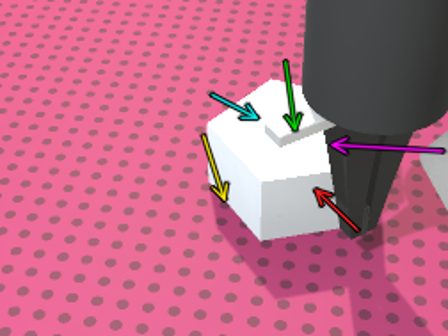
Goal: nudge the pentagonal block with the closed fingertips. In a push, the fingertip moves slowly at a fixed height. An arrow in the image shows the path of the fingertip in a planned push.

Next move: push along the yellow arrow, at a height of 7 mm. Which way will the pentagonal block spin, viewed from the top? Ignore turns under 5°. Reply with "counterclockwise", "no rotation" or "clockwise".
counterclockwise
